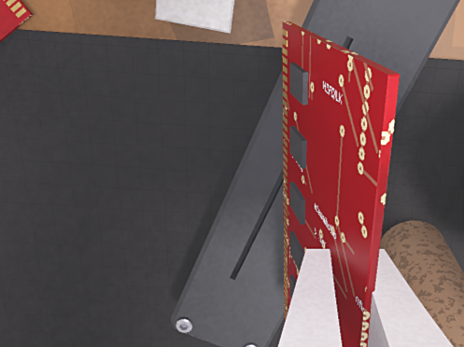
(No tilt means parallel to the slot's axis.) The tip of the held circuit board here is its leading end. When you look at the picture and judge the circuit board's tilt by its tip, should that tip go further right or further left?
The tip should go further right.
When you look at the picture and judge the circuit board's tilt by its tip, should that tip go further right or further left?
The tip should go further right.
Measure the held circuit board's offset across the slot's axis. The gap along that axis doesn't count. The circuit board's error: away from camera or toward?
Toward the camera.
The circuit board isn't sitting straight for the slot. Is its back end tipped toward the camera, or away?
Away
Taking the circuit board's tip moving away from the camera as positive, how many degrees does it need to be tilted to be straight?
5°
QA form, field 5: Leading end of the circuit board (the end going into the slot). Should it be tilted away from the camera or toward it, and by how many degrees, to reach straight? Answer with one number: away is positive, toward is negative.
5°
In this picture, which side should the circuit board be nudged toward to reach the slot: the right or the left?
It should be nudged toward the left.
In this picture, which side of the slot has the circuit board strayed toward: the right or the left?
It has strayed toward the right.
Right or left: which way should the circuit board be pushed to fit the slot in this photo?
It should be pushed to the left.
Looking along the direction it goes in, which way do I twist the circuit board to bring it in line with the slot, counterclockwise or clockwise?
Twist it 26° clockwise.
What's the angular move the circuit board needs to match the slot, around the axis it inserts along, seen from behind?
26 degrees clockwise
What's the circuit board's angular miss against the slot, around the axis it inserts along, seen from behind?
26 degrees counterclockwise
